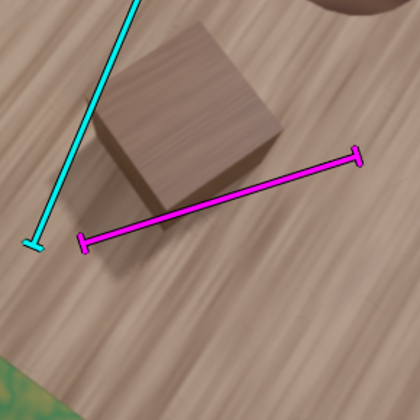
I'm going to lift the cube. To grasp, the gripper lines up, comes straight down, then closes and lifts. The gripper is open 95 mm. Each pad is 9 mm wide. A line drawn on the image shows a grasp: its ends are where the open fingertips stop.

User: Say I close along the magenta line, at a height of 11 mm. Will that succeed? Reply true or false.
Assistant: false
